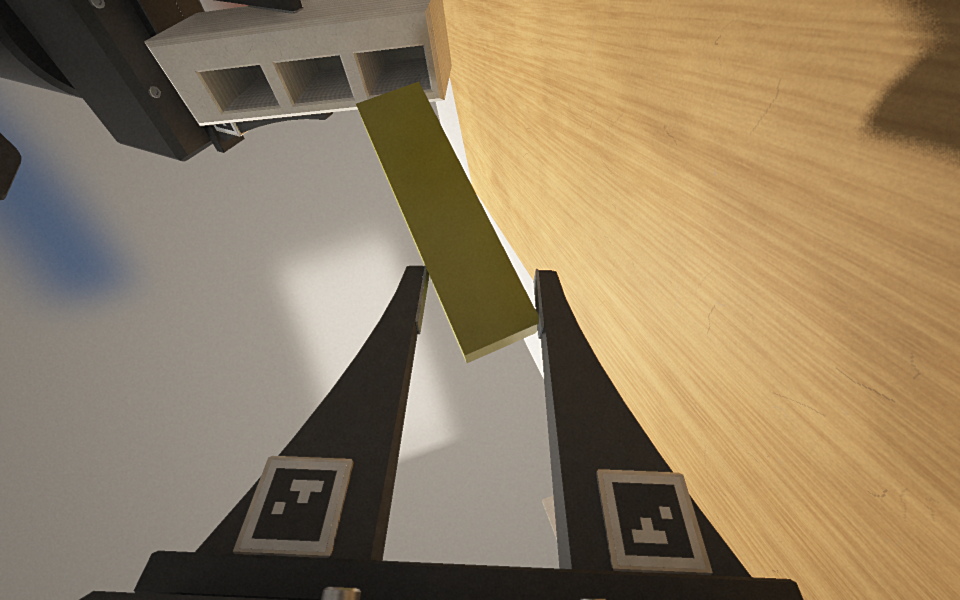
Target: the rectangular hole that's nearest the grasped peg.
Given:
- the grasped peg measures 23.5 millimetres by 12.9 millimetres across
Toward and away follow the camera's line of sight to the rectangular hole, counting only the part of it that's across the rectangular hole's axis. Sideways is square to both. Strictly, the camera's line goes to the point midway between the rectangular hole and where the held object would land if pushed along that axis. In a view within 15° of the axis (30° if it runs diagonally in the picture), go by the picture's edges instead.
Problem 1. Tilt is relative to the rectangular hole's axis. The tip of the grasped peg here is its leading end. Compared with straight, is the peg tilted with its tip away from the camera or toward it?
It's tilted with its tip toward the camera.
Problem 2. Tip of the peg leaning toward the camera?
Yes
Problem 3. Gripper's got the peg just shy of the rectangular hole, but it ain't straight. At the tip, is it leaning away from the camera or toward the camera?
Toward
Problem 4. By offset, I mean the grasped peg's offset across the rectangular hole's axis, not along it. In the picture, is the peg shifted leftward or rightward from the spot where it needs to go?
It's shifted rightward.
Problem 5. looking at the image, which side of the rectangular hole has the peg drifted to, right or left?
right
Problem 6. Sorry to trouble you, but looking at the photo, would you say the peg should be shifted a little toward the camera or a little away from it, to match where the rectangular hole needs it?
toward
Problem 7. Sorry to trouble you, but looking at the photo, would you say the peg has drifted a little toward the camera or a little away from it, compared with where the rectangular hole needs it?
away
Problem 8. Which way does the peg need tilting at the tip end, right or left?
Right
